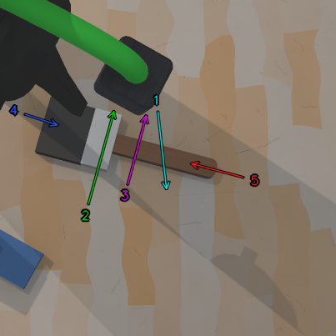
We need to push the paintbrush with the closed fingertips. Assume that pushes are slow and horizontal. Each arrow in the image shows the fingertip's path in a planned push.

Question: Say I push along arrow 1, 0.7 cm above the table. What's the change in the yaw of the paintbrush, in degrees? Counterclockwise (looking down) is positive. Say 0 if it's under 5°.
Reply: -26

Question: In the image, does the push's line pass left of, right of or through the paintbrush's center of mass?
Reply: Right of it

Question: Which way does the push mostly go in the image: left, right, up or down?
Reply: down

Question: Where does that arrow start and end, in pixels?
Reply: From (157, 111) to (166, 188)
